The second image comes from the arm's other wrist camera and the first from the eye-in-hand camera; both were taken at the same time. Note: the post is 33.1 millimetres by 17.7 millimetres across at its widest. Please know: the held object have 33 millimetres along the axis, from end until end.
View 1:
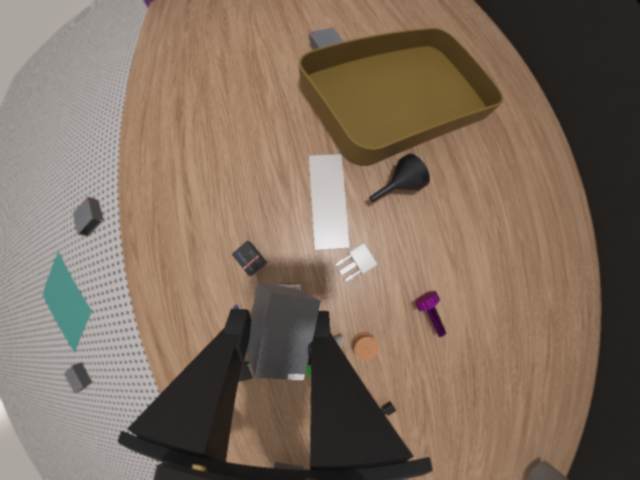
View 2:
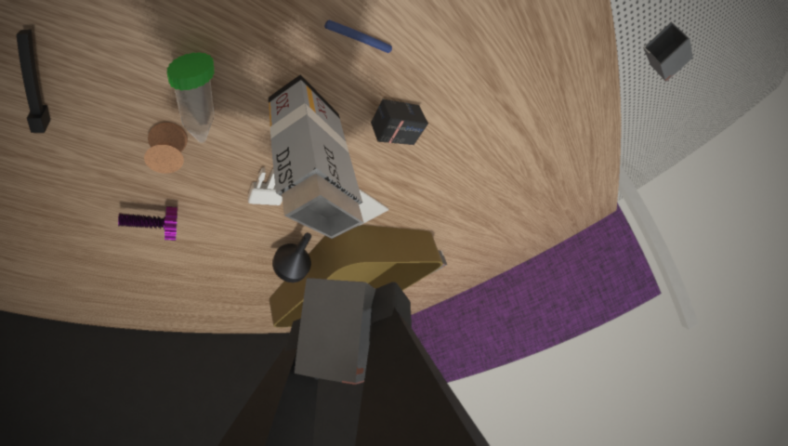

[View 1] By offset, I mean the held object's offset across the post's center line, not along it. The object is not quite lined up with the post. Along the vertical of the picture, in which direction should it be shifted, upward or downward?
Downward
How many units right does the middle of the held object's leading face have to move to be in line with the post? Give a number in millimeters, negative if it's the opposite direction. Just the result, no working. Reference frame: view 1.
1
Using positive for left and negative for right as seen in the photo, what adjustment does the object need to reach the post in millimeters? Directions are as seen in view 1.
-1 mm
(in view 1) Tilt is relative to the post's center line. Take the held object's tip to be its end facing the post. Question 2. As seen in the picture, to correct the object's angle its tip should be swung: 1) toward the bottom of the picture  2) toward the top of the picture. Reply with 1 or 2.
1
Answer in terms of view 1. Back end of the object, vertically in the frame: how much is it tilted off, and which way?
3.9°, down
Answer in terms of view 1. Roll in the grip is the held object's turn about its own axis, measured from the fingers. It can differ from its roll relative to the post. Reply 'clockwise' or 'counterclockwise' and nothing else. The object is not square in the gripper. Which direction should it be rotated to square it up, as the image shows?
counterclockwise
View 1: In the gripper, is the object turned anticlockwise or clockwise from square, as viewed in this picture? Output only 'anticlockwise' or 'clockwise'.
clockwise
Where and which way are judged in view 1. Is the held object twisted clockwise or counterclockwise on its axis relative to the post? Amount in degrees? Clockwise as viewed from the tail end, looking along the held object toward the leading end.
Clockwise, 11.9°
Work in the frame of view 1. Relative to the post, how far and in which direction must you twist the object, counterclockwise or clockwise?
Twist it 11.9° counterclockwise.
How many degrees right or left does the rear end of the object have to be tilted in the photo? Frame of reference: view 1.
21.6° left.
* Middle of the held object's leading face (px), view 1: (270, 318)
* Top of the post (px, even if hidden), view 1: (280, 318)
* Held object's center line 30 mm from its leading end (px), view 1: (285, 337)
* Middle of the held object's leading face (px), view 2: (353, 289)
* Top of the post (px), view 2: (326, 219)
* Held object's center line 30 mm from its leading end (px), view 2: (344, 366)
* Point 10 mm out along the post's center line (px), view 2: (331, 240)
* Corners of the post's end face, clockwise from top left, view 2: (284, 215), (320, 194), (363, 222), (331, 238)
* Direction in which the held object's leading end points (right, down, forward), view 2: [0.09, -0.93, 0.36]
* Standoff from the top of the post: 30 mm
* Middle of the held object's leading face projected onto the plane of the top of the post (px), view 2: (336, 222)
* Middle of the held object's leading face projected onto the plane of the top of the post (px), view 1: (278, 309)
